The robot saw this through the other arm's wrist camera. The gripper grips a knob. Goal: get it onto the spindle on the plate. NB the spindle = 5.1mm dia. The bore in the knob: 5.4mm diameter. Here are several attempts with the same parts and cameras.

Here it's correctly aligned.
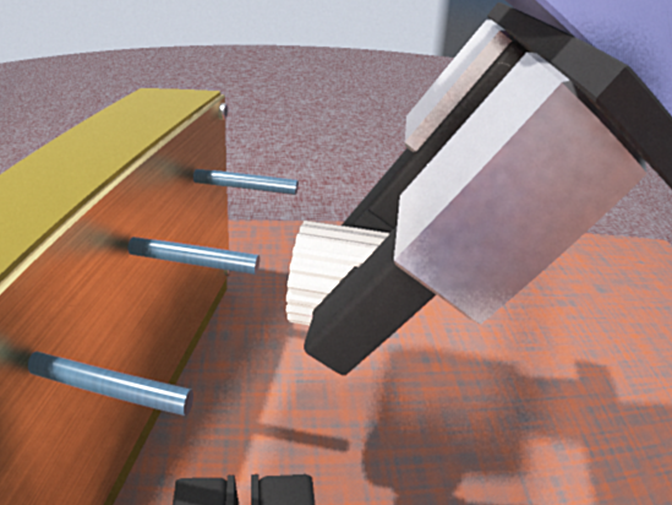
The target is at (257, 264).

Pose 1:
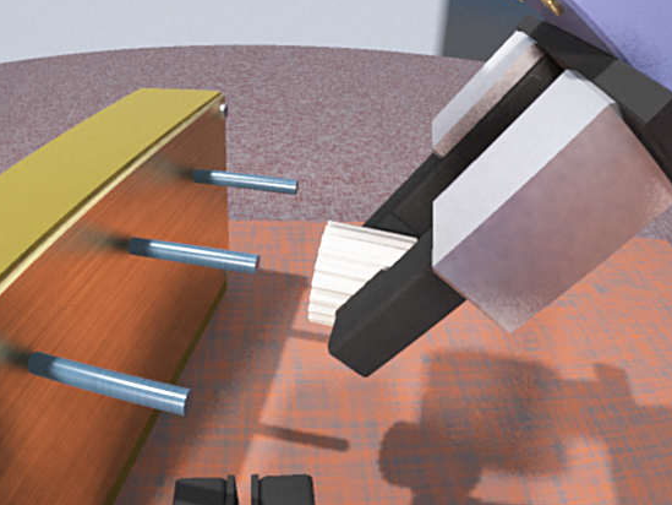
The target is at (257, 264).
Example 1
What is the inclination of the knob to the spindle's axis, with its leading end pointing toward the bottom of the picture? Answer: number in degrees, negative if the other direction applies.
-3
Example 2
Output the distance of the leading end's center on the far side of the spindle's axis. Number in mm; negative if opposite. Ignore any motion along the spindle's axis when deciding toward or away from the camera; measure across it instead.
0.8
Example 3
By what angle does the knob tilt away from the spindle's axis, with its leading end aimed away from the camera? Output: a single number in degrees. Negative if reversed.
-1

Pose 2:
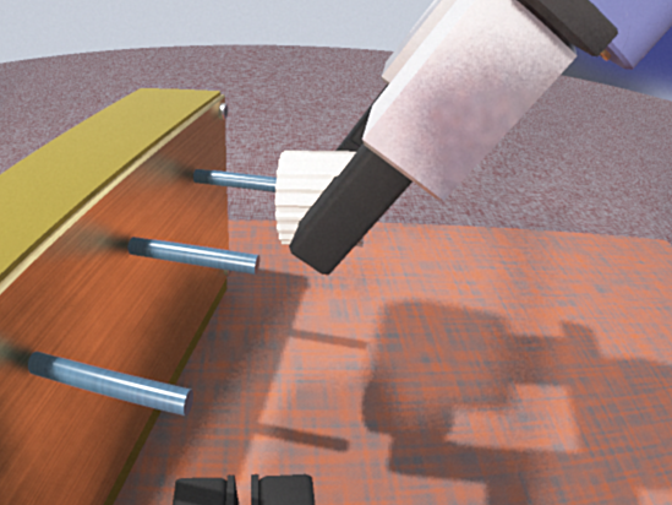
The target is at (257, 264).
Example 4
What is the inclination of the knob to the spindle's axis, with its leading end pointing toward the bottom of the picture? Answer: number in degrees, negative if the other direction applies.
7
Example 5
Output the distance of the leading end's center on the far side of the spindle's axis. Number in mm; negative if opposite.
11.2
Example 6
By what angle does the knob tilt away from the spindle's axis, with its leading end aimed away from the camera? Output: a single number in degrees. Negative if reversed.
-1
